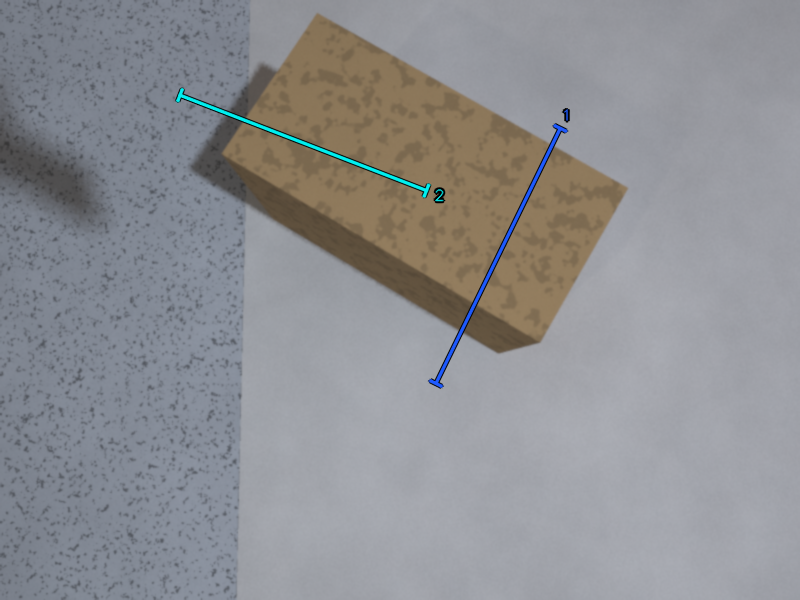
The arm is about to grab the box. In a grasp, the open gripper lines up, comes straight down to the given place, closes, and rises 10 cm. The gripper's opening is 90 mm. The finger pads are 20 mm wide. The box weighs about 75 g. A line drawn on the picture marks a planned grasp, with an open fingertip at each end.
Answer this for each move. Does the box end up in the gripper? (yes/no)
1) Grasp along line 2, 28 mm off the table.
no
